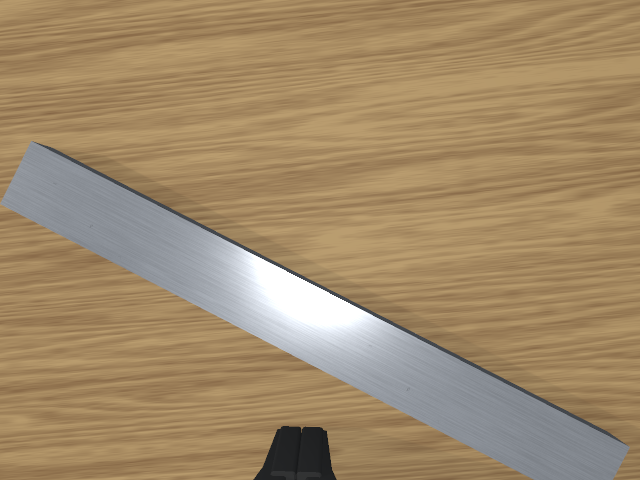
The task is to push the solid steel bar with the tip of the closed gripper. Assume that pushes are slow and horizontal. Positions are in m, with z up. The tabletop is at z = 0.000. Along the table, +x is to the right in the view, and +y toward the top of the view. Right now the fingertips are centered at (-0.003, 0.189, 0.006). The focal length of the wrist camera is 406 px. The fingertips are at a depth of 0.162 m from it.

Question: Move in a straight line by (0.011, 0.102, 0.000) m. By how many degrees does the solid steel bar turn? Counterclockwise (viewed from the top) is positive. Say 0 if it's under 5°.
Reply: 28

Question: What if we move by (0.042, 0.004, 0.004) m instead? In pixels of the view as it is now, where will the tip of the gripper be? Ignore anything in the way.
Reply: (408, 450)
